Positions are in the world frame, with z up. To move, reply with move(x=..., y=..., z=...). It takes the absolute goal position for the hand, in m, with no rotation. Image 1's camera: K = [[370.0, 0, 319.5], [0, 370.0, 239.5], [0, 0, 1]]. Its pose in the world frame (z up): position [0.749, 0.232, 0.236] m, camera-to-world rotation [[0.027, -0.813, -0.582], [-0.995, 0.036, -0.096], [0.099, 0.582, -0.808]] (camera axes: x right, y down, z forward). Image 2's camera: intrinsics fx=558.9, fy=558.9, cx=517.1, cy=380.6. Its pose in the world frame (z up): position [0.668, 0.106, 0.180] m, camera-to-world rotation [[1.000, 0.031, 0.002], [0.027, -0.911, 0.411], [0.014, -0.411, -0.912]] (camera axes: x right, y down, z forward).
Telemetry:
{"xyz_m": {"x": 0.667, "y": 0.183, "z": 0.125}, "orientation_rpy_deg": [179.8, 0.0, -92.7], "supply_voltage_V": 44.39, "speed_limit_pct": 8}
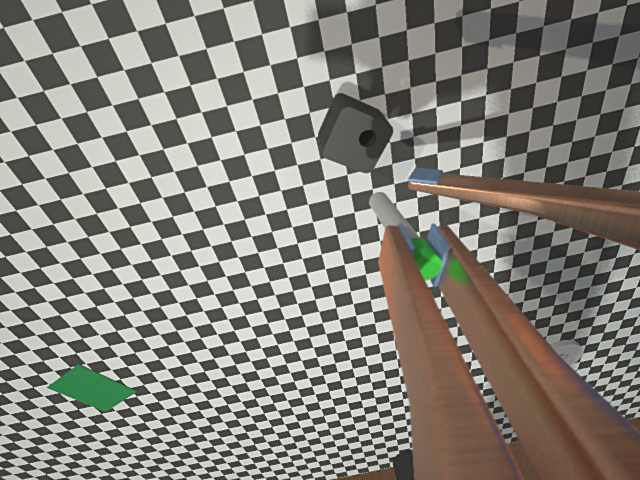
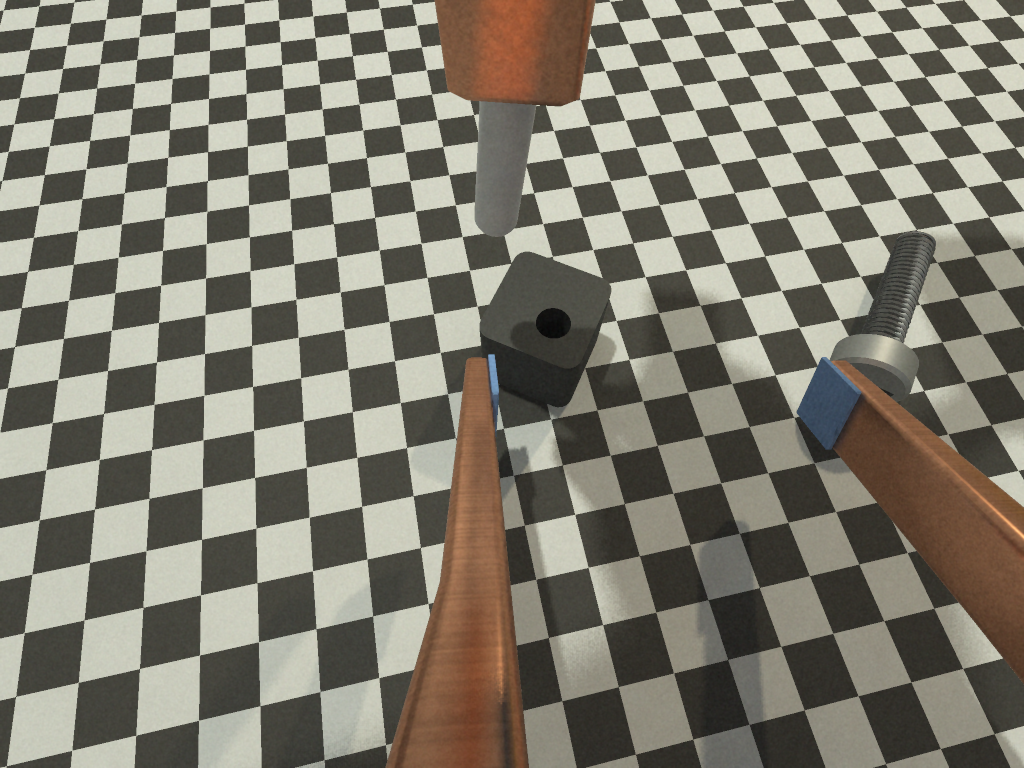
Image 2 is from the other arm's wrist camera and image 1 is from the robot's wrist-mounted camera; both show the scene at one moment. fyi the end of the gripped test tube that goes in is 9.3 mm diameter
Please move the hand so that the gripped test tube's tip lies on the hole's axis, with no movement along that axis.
move(x=0.682, y=0.181, z=0.125)
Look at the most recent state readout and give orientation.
[179.8, 0.0, -92.7]
